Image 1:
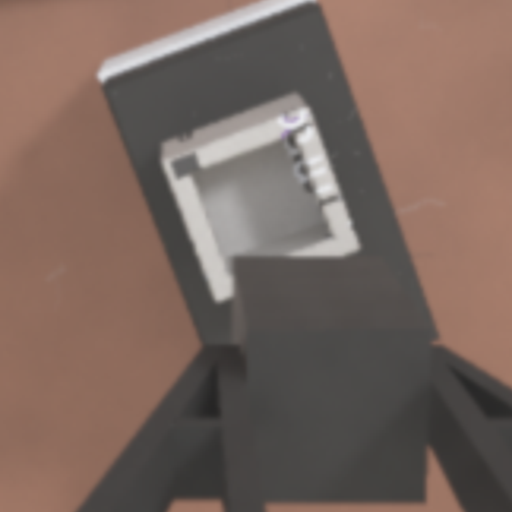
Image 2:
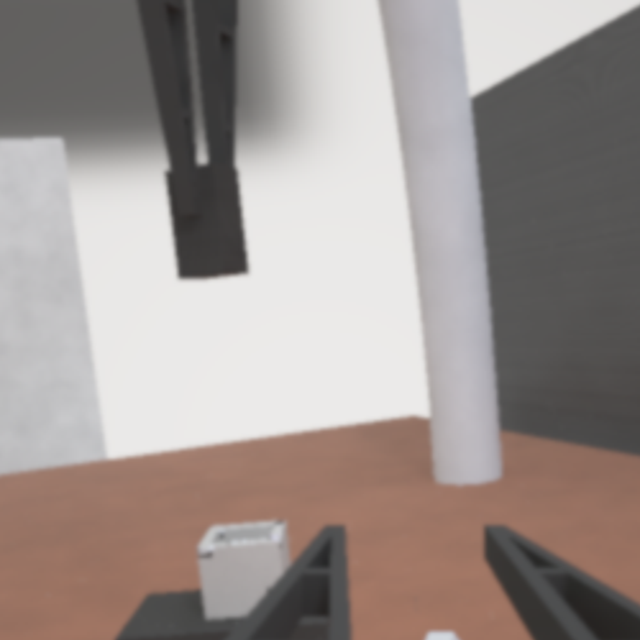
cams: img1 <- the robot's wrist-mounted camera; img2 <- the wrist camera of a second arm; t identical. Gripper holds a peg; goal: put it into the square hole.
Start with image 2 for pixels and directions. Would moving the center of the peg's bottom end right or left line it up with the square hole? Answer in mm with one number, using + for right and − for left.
-0.5
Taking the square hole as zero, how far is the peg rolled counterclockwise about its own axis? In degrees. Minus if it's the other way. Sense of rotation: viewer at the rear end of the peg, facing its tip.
-21
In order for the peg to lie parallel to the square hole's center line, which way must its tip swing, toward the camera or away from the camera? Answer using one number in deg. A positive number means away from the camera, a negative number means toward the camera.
0
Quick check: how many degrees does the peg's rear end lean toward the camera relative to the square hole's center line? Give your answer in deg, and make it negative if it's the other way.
0
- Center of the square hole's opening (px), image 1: (261, 206)
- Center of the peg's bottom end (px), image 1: (305, 327)
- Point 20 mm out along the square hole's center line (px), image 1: (269, 227)
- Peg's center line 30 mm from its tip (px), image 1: (333, 404)
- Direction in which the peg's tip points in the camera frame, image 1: [0.00, -0.18, 0.98]
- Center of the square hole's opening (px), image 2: (243, 533)
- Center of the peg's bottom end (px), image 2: (214, 277)
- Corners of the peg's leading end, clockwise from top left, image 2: (177, 280), (224, 274), (250, 274), (205, 280)
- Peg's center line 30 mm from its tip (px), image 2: (203, 182)
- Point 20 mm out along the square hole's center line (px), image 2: (236, 476)
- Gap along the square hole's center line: 86.6 mm
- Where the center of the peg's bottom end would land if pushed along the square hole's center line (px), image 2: (244, 533)
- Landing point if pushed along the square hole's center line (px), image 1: (260, 203)
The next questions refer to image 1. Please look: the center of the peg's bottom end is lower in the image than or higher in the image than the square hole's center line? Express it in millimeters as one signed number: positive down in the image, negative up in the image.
-0.5
